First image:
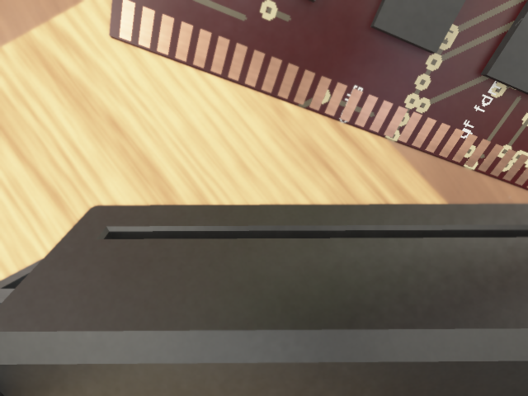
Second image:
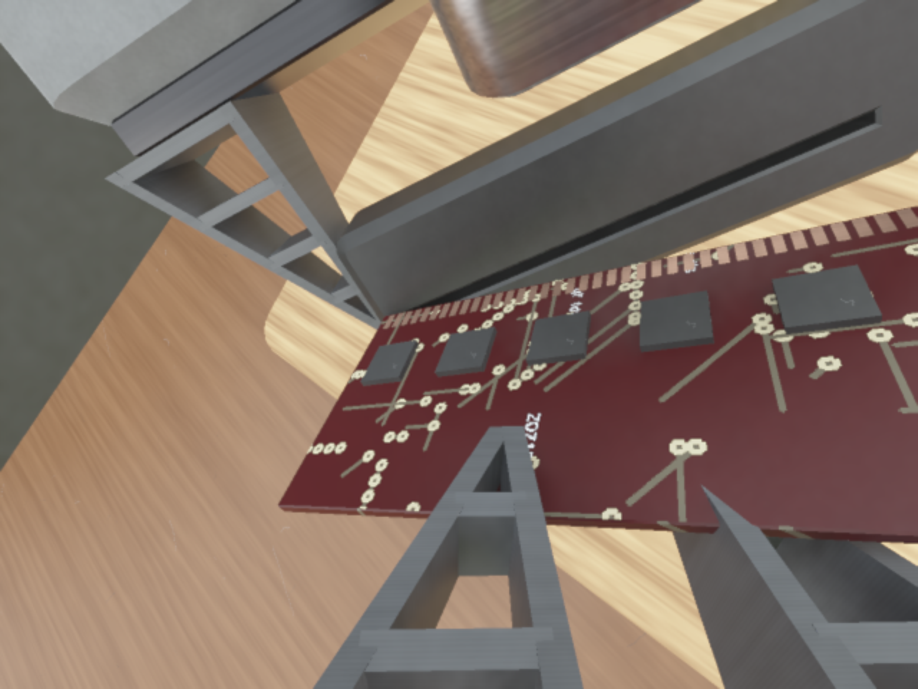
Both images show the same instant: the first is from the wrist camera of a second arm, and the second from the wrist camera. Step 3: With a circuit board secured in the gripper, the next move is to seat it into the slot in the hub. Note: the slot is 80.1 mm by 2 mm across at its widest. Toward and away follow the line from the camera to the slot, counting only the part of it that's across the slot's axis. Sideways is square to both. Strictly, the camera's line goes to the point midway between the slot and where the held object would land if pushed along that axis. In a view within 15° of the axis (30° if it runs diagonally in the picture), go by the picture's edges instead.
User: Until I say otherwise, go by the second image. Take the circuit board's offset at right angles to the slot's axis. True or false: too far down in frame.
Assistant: True
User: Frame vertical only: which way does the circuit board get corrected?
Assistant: Toward the top
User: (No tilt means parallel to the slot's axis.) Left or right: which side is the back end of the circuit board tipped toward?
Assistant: Left
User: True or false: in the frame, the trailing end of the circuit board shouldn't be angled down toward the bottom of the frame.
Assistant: True
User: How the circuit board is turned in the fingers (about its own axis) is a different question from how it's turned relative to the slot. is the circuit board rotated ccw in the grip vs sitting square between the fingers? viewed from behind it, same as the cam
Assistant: yes
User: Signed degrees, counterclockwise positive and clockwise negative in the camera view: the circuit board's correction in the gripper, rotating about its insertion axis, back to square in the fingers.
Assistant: -27°
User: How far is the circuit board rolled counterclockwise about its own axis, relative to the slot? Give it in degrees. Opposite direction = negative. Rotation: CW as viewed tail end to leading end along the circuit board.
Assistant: -1
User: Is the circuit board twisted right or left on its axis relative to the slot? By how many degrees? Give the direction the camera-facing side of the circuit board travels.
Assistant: 1 degree right
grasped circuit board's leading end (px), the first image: [425, 152]
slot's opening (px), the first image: [360, 231]
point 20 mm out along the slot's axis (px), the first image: [391, 100]
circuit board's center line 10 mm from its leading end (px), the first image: [474, 73]
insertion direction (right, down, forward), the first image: [0.00, 0.85, 0.53]
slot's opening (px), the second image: [614, 229]
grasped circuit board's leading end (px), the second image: [599, 275]
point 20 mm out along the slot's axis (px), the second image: [653, 281]
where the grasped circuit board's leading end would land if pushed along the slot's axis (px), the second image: [580, 242]
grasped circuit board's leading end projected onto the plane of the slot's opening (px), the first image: [398, 232]
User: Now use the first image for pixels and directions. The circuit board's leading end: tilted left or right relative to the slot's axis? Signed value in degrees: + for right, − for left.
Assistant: -14
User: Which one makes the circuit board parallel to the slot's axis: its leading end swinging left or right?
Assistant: right
